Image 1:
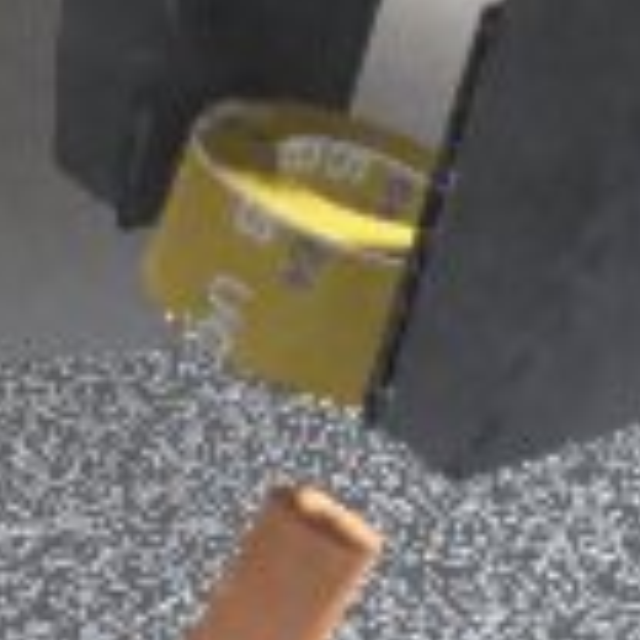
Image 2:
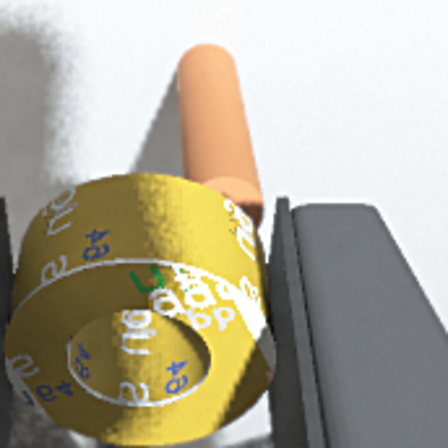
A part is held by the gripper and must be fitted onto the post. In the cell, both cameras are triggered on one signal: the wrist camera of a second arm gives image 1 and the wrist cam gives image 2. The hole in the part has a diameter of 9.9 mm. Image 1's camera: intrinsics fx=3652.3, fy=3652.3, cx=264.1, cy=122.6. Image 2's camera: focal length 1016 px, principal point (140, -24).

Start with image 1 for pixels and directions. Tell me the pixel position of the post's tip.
(325, 517)
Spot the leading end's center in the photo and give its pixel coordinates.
(309, 326)
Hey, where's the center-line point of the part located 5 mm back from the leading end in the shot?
(340, 244)
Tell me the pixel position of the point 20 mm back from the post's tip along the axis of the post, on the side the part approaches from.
(504, 191)
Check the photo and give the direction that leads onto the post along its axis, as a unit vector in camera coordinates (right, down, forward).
[-0.46, 0.86, 0.20]
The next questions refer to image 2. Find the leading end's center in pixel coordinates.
(142, 264)
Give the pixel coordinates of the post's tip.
(225, 211)
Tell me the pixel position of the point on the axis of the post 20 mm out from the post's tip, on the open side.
(248, 382)
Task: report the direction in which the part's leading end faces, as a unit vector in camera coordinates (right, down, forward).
[0.03, -0.51, 0.86]
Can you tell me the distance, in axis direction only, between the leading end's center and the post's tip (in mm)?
7.7
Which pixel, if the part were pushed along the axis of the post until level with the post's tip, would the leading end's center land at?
(142, 208)
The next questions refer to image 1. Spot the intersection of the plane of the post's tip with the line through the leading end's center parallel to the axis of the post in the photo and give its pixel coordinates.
(243, 447)
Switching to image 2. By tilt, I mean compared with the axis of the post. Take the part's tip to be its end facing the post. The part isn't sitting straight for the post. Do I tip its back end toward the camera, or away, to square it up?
Toward
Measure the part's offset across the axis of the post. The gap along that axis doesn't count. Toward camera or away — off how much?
0.8 mm toward the camera.
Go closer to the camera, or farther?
Farther.
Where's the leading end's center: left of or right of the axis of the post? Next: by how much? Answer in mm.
6.9 mm left
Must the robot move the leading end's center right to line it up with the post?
yes
